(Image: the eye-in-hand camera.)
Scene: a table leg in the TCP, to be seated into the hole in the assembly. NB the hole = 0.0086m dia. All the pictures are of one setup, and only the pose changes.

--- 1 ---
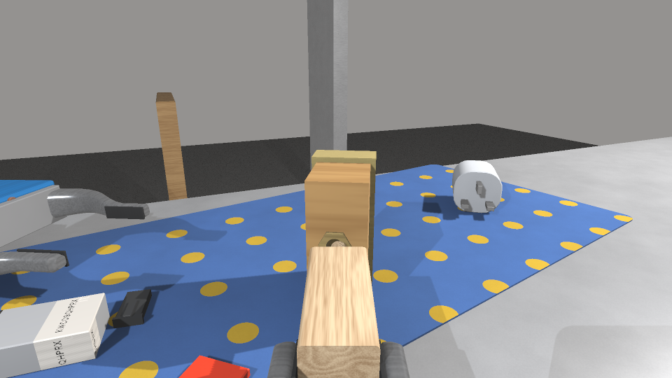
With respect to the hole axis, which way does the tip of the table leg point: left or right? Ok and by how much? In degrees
6° left

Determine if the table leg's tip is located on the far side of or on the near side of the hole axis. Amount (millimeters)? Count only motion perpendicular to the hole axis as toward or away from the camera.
0.9 mm to the near side

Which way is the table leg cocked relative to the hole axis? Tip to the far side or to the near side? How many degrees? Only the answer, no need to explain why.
0°

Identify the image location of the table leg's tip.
[338, 247]

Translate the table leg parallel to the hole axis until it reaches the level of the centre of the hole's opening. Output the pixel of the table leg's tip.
[338, 246]

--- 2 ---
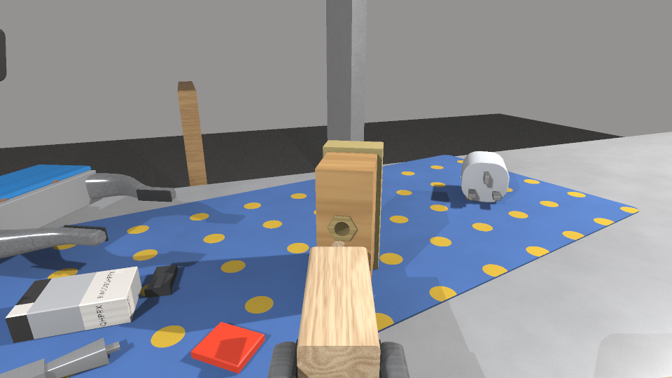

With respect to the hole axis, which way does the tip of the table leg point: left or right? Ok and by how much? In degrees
8° left

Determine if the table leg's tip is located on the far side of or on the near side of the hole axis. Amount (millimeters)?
0.8 mm to the near side

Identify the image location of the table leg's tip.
[338, 247]

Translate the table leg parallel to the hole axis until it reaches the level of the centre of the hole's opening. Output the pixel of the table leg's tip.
[344, 228]

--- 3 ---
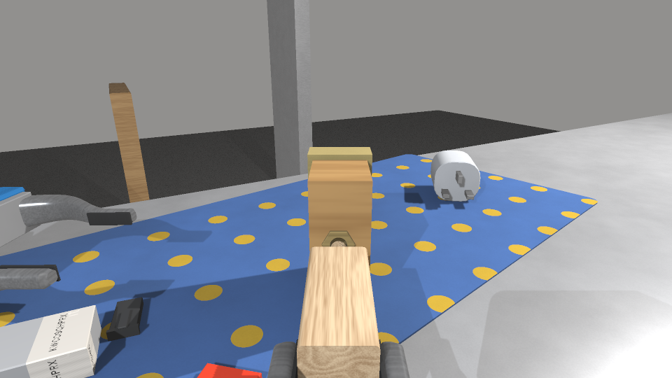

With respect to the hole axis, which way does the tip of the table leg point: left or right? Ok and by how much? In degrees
0°

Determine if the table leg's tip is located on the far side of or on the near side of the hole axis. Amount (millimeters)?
0.0 mm

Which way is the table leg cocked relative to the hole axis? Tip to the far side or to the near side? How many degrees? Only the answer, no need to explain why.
0°

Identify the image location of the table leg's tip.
[338, 247]

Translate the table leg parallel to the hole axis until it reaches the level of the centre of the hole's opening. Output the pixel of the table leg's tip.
[338, 245]

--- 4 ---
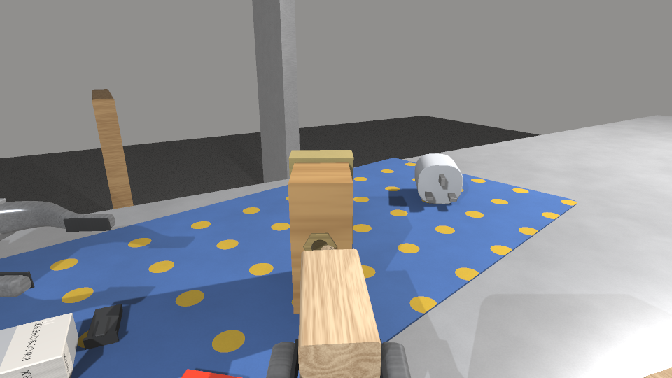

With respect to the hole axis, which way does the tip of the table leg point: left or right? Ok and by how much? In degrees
2° left

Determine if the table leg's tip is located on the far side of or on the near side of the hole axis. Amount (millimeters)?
1.1 mm to the far side

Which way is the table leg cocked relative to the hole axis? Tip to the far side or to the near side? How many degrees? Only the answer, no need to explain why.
1° to the far side

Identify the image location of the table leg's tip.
[327, 252]

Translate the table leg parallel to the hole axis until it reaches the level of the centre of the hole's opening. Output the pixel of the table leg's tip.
[327, 249]

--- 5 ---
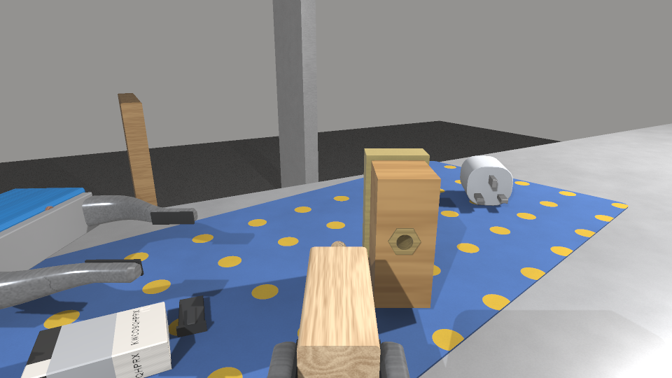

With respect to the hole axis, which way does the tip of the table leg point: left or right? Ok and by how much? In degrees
0°

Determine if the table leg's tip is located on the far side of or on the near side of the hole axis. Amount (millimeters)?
7.0 mm to the near side

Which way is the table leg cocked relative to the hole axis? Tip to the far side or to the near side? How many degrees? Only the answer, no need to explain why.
2° to the near side

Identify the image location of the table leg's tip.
[338, 247]

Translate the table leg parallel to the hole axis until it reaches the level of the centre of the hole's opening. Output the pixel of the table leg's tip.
[338, 241]

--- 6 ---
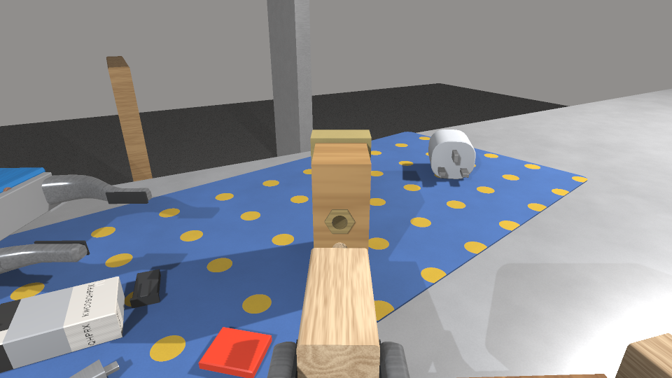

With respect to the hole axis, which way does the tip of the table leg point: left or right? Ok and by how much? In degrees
0°

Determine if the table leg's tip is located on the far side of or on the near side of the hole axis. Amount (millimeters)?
2.7 mm to the far side

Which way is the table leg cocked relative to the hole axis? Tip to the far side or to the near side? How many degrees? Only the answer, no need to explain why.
5° to the far side

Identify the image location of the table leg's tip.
[339, 249]

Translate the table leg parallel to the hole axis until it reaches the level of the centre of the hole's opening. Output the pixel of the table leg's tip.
[339, 226]

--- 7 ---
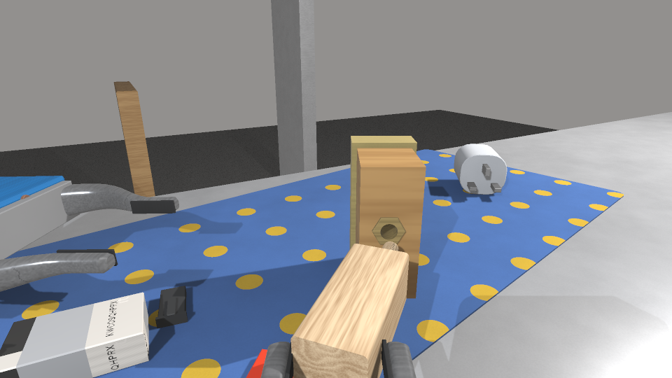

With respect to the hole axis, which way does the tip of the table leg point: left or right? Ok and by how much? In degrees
20° right

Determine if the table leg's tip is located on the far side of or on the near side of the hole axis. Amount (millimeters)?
4.4 mm to the far side

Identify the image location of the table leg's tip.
[391, 248]

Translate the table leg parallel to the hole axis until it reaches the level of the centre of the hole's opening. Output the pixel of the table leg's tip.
[388, 240]

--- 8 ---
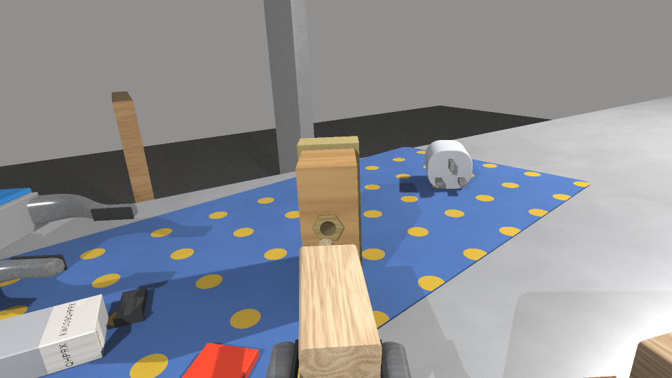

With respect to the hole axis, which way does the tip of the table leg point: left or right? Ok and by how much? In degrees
5° left

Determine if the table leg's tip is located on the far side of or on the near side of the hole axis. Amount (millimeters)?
2.2 mm to the far side

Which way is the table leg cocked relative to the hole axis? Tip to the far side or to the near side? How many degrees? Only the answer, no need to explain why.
1° to the near side

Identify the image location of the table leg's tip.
[325, 245]

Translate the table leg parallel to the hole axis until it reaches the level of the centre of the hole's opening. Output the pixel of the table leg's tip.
[326, 232]
